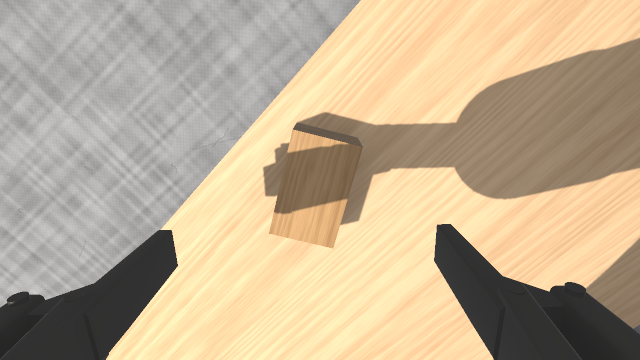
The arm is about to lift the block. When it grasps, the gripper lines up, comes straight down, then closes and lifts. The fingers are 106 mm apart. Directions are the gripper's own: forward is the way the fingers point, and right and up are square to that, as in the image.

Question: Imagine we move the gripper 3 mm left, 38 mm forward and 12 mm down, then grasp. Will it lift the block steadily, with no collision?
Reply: Yes

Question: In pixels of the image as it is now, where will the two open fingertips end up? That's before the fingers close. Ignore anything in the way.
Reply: [202, 234] and [404, 230]

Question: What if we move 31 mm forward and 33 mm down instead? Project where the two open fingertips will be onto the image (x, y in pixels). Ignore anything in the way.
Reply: [210, 275] and [411, 271]

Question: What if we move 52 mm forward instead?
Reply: [215, 202] and [405, 198]

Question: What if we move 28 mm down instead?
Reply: [185, 306] and [430, 302]

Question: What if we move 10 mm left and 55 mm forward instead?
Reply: [198, 201] and [386, 197]

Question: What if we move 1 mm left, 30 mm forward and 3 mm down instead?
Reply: [200, 224] and [414, 219]

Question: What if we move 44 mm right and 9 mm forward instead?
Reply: [283, 236] and [532, 231]

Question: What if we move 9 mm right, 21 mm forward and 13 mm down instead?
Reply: [215, 251] and [437, 247]
